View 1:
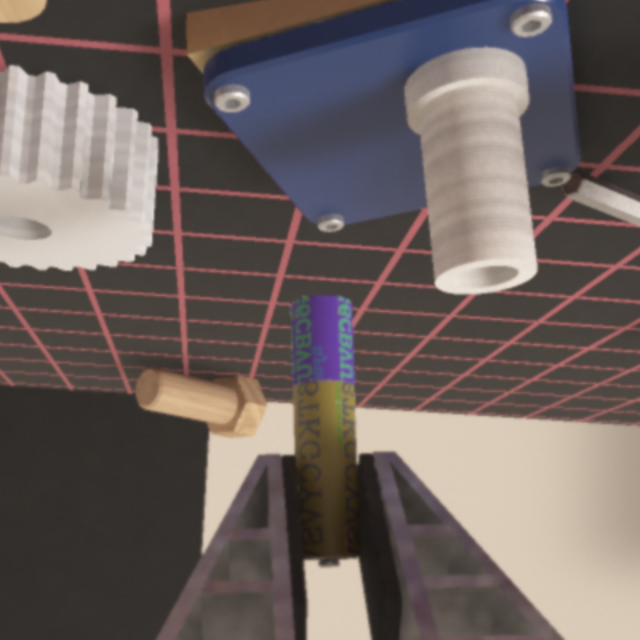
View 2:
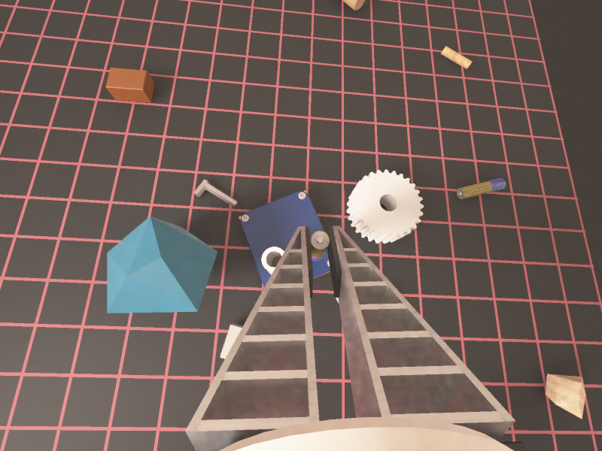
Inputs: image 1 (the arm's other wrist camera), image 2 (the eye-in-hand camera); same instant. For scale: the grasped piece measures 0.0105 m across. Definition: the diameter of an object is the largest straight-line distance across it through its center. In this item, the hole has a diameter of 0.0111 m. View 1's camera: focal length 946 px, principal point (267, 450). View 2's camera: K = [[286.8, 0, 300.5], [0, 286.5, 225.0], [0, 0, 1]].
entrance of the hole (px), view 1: (485, 277)
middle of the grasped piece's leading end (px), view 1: (320, 302)
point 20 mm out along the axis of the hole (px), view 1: (498, 391)
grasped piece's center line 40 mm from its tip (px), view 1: (328, 535)
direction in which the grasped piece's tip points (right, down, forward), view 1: [-0.02, -0.99, 0.13]
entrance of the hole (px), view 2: (273, 259)
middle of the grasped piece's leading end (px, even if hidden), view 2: (315, 253)
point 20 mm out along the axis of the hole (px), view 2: (269, 255)
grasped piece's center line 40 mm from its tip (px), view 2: (319, 241)
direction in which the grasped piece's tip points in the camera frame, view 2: [-0.01, 0.25, 0.97]
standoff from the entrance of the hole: 1.8 mm
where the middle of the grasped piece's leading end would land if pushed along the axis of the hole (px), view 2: (315, 253)
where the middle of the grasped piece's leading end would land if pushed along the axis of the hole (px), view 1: (320, 292)

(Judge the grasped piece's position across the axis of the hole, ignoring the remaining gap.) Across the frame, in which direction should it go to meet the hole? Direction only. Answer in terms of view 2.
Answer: left

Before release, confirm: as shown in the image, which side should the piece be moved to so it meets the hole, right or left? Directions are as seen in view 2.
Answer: Left

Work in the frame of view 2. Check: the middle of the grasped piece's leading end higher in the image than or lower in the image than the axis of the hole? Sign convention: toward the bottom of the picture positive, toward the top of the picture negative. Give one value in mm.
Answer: -3.5

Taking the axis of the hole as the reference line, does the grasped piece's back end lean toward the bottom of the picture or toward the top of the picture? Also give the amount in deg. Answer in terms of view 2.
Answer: up, 2°

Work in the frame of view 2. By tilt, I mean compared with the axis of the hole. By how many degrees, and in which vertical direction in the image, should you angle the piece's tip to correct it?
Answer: 2° up

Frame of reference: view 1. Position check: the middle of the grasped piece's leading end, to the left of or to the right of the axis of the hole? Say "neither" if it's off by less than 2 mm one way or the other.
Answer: left
